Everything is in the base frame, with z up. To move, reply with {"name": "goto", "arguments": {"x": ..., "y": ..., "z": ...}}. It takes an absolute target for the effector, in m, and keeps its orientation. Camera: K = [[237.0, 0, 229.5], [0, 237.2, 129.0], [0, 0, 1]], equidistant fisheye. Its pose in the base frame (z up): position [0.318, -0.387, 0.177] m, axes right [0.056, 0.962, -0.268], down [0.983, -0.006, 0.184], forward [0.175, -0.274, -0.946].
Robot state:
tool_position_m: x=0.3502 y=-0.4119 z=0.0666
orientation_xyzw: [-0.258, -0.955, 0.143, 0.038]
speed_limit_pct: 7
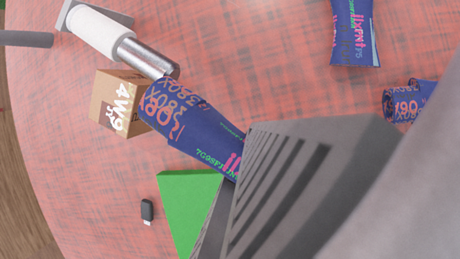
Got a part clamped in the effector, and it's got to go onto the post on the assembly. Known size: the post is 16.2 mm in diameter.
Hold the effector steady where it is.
{"name": "goto", "arguments": {"x": 0.3502, "y": -0.4119, "z": 0.0666}}
